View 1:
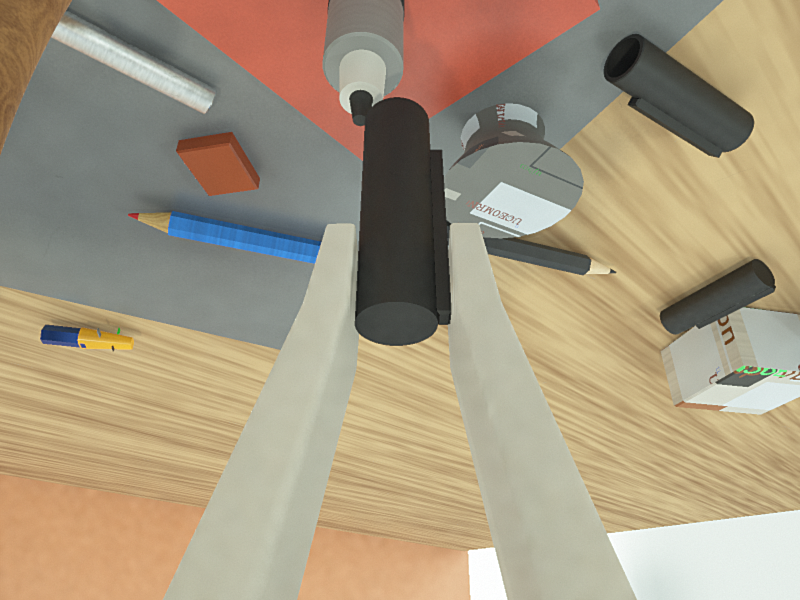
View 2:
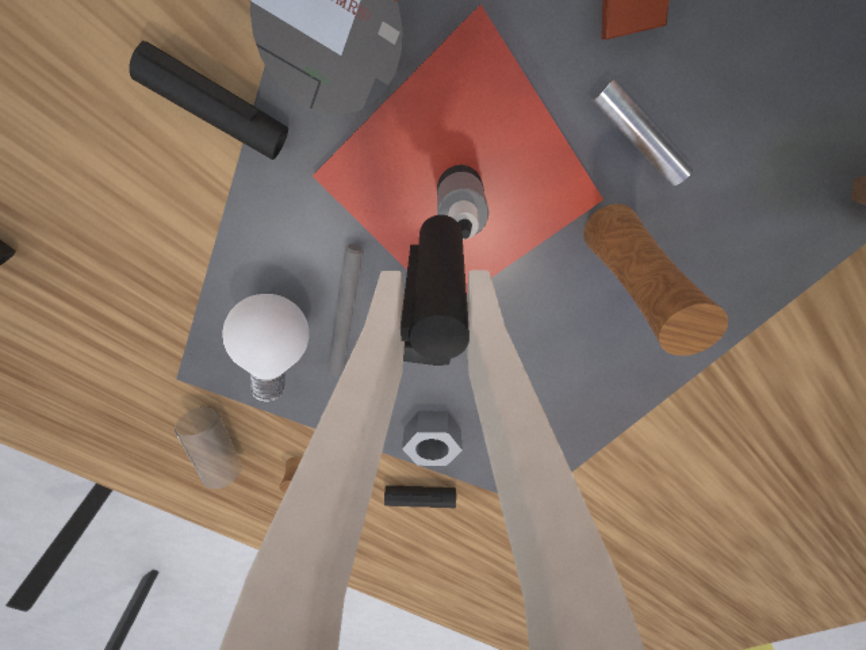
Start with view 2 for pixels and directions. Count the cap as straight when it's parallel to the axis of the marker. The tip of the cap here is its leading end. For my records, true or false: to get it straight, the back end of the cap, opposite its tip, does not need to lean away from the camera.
True
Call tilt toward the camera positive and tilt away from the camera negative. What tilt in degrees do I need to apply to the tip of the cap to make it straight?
-4°
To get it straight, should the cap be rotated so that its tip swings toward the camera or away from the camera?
Away from the camera
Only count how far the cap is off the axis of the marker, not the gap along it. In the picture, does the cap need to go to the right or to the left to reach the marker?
It needs to go to the right.
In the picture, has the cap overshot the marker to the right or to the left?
It has overshot to the left.
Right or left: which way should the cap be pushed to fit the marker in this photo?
It should be pushed to the right.
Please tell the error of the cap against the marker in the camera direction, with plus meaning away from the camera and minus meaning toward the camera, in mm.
-0.9 mm
